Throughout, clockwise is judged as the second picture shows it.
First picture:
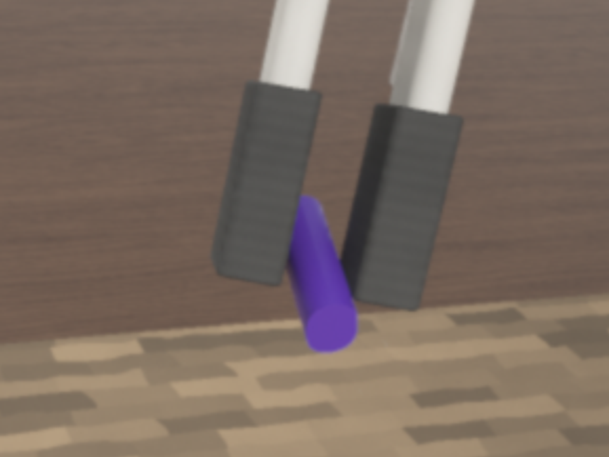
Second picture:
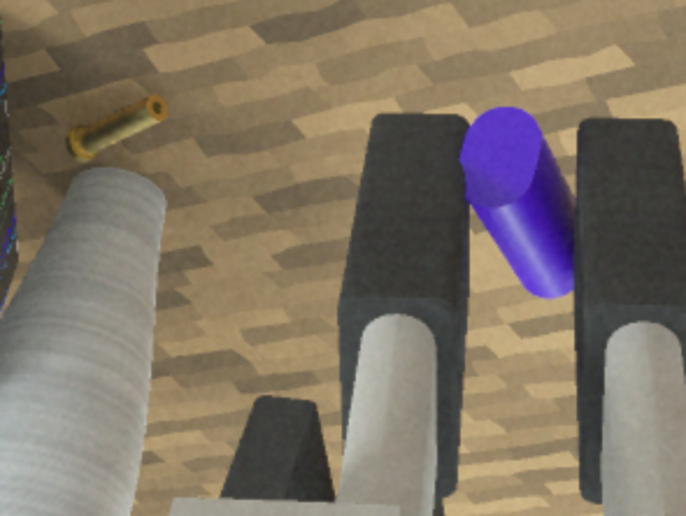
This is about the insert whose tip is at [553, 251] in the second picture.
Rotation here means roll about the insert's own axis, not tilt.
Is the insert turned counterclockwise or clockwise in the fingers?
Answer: Clockwise
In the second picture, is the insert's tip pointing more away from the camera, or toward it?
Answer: Away
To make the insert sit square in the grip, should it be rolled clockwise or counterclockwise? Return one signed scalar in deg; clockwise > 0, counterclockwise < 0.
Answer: -12
